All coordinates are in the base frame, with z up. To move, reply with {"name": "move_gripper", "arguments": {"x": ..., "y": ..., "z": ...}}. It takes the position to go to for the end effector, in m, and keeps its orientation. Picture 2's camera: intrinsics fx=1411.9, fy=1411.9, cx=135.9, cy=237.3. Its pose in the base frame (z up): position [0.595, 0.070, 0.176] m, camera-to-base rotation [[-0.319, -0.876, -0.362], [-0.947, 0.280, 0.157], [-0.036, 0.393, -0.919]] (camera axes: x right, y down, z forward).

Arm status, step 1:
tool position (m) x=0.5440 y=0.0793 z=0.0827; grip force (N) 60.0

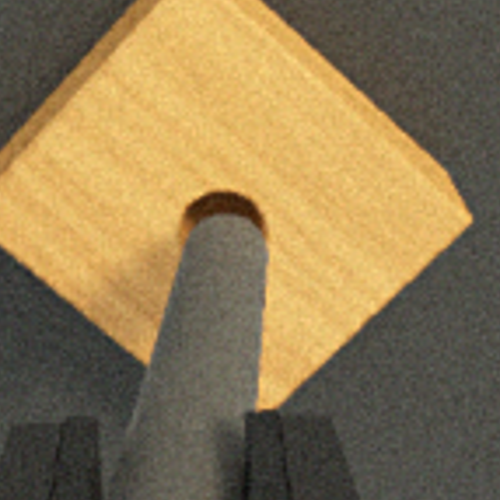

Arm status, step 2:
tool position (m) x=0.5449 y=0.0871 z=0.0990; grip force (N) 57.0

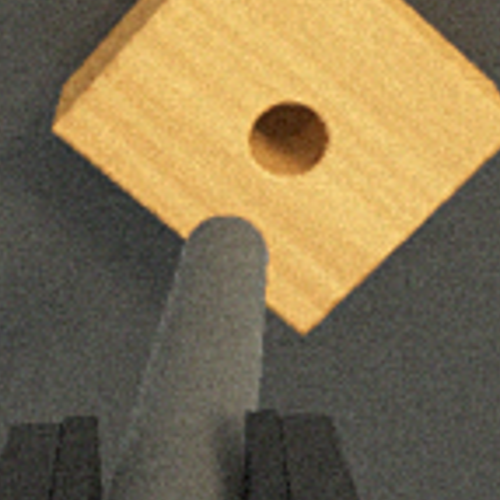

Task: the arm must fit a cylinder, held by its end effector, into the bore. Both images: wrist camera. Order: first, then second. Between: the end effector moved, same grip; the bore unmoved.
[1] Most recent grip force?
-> 57.0 N

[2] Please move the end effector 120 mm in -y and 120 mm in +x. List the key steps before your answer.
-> Now at x=0.5449 y=0.0871 z=0.0990
Move by x=0.1200 y=-0.1200 z=0.0000
x: 0.5449 + 0.1200 = 0.6649
y: 0.0871 - 0.1200 = -0.0329
z: 0.0990 + 0.0000 = 0.0990
Answer: {"name": "move_gripper", "arguments": {"x": 0.6649, "y": -0.0329, "z": 0.0990}}
